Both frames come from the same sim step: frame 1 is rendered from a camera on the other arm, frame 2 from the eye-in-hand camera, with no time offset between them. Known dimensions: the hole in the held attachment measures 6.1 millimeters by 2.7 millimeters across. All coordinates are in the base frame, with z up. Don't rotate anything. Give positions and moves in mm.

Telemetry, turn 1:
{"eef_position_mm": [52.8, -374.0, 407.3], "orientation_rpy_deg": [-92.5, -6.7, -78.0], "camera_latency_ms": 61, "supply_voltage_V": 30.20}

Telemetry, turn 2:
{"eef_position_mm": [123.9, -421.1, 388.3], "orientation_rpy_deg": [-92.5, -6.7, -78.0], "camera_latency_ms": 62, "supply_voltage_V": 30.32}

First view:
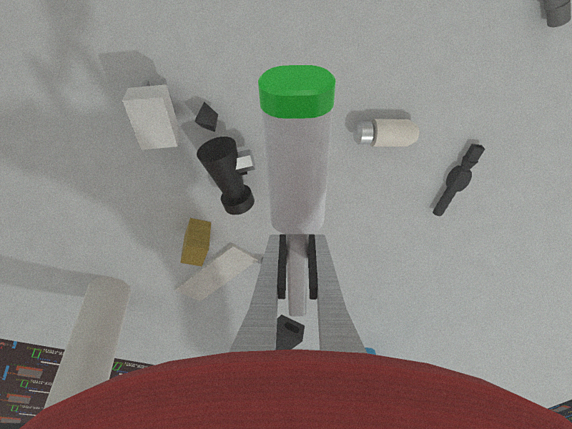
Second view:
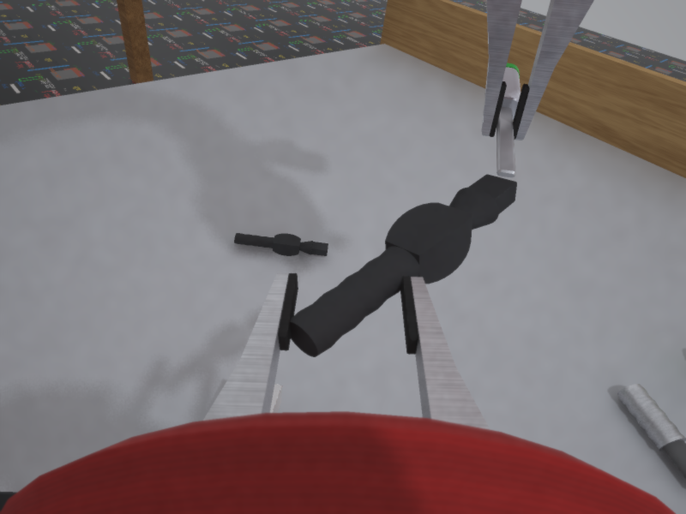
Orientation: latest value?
[-92.5, -6.7, -78.0]

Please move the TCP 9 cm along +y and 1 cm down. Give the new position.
[123.9, -331.1, 378.3]

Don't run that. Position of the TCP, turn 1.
[52.8, -374.0, 407.3]
